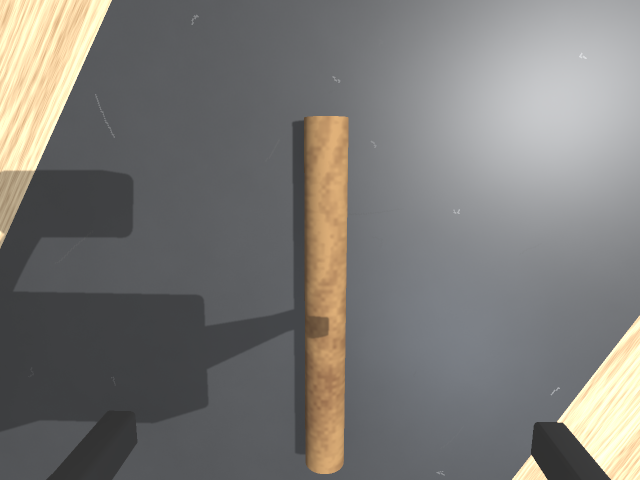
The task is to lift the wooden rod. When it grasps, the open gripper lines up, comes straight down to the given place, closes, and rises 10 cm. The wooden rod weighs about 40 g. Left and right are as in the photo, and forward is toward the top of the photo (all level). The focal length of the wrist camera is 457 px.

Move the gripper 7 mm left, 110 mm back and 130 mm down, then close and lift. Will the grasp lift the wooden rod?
No
